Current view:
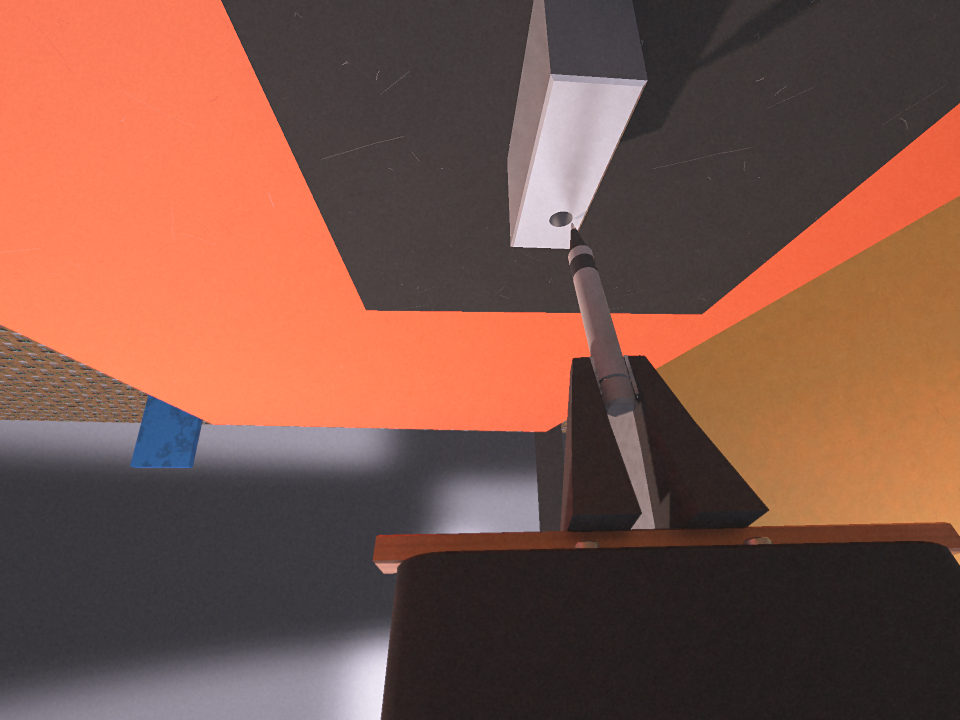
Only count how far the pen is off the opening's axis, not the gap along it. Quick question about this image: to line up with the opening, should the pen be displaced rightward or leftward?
It should be displaced leftward.
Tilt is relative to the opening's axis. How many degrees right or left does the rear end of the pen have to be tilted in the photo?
5° left.
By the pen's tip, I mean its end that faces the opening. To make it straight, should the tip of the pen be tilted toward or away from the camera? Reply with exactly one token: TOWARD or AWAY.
TOWARD
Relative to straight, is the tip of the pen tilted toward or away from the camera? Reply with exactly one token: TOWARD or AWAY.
AWAY
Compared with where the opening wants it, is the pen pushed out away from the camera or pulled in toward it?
Pushed out
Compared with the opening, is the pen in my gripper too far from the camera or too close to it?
It's too far from the camera.
